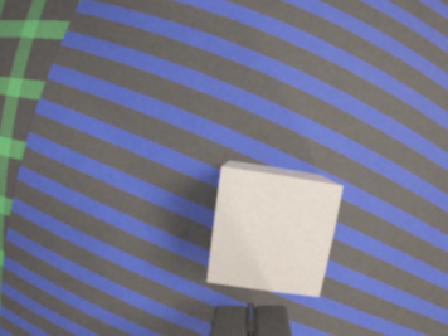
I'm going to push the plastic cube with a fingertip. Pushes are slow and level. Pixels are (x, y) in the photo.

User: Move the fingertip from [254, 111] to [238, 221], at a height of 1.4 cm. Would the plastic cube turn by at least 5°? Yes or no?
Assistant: Yes

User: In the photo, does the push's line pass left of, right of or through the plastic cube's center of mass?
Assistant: Left of it

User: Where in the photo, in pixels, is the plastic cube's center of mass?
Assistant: [270, 221]

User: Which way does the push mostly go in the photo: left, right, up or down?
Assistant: down
